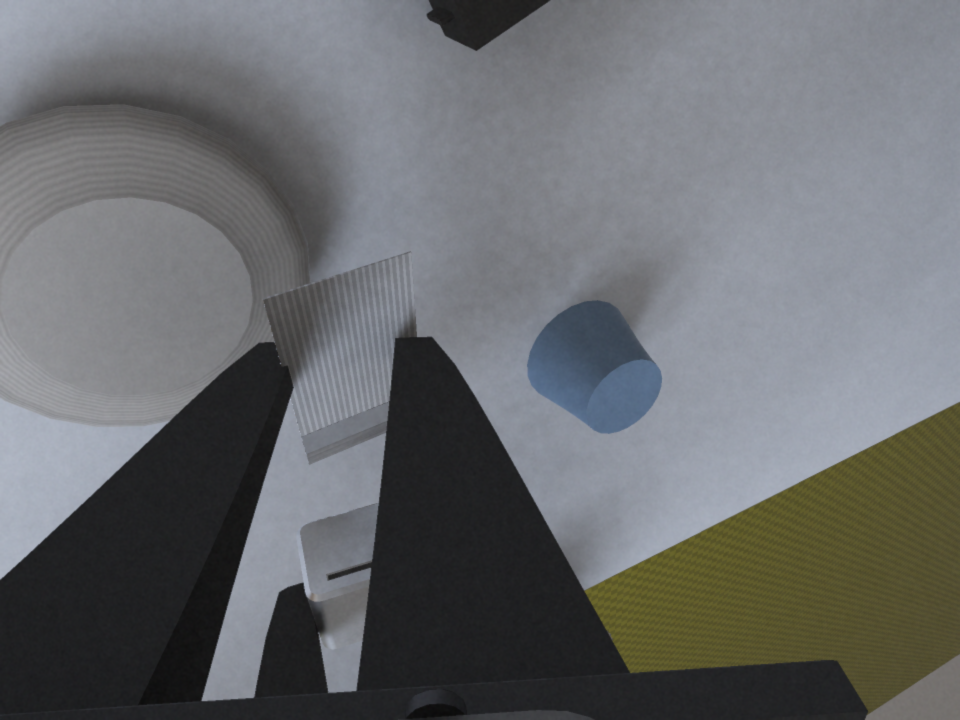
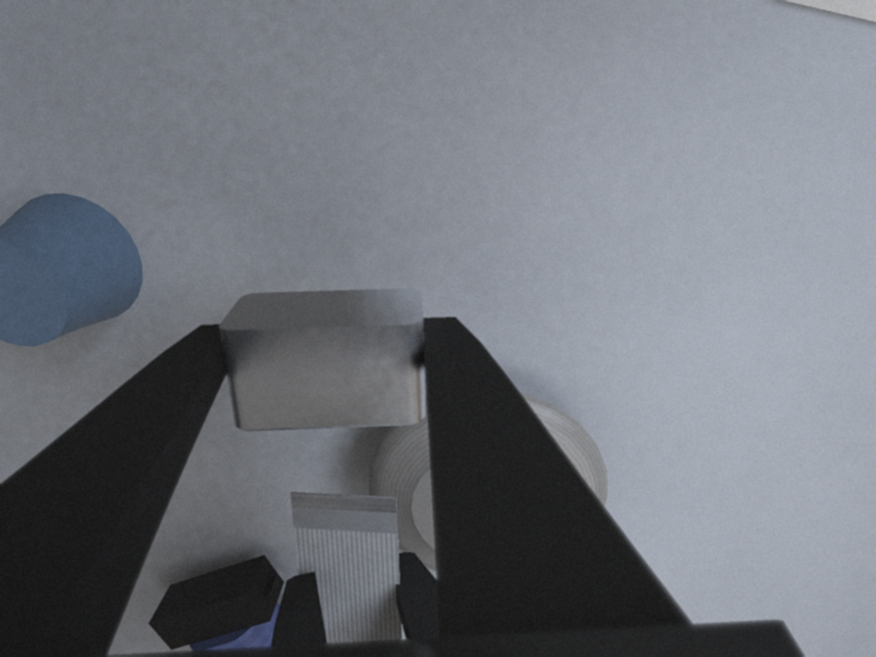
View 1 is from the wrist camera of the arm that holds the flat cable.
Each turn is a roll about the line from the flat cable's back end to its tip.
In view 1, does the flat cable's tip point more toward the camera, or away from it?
Away

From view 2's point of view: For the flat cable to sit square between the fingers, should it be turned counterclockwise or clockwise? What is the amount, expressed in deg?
26 degrees counterclockwise

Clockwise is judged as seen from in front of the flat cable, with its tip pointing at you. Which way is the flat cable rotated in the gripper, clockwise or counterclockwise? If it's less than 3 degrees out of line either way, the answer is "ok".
Clockwise

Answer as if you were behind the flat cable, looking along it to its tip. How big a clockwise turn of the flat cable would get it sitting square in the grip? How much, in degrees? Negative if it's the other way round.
26
